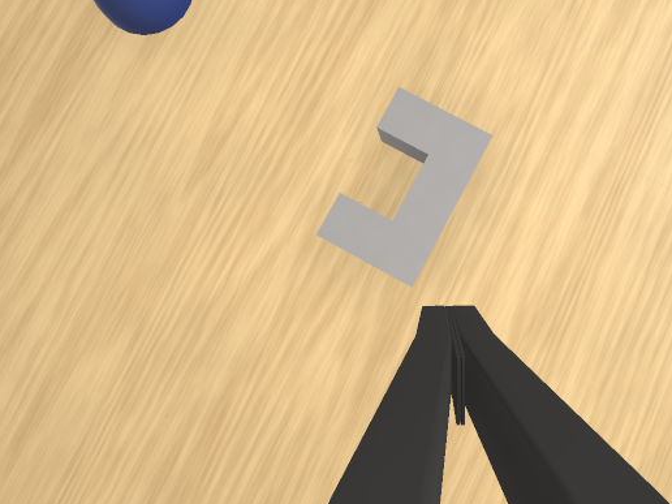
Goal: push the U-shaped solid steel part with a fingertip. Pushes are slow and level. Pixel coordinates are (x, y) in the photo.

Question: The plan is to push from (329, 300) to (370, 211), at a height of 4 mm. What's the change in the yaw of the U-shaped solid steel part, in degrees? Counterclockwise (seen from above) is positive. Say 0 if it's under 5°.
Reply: -13
